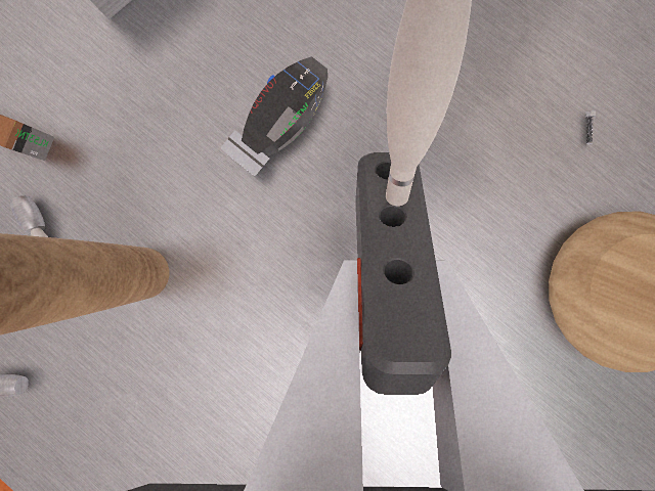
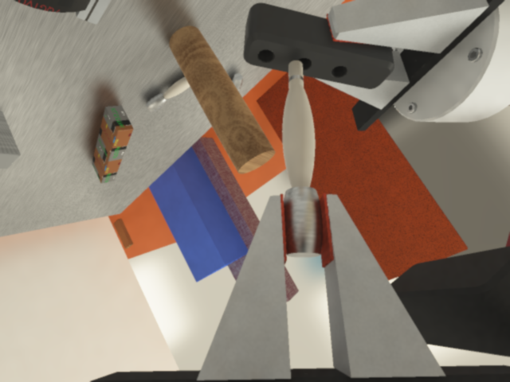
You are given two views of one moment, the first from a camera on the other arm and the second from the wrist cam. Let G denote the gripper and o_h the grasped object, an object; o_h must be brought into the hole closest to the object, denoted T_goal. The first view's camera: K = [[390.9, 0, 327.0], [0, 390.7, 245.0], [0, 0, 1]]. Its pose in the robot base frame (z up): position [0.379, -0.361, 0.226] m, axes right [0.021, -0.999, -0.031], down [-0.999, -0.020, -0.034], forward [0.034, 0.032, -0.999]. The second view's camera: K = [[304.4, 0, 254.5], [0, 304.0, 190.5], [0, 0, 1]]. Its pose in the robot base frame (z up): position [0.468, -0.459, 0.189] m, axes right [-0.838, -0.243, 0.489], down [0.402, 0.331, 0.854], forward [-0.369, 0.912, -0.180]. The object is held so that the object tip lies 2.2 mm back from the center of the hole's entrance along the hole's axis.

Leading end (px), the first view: (396, 197)
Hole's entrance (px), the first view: (392, 215)
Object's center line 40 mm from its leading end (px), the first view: (434, 20)
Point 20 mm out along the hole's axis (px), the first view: (405, 148)
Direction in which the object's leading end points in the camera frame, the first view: [0.01, 0.54, 0.84]
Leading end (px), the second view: (295, 65)
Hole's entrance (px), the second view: (303, 64)
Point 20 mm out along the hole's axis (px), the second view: (304, 107)
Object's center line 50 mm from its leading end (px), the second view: (300, 189)
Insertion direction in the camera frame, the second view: [0.05, -0.93, 0.35]
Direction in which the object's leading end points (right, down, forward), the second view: [0.01, -0.94, 0.35]
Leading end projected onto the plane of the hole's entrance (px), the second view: (295, 60)
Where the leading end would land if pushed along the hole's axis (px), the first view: (395, 203)
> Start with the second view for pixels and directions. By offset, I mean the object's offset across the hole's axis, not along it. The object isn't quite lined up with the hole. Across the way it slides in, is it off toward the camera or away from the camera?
toward
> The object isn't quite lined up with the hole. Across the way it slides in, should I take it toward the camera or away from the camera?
away
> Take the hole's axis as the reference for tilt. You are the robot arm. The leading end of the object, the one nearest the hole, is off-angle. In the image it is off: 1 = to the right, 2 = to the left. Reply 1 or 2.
2
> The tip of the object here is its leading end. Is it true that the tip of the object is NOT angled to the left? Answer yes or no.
no
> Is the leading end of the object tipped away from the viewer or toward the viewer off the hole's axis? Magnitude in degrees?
Toward, 0.4 degrees
